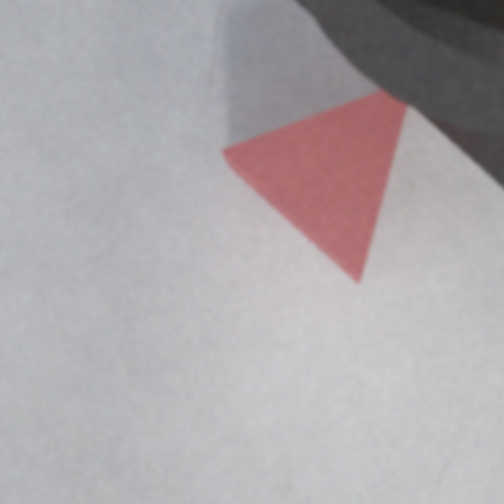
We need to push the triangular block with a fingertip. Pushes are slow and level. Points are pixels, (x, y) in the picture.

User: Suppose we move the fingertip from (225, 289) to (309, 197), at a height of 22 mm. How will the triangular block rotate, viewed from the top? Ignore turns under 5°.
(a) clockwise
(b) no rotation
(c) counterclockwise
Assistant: b
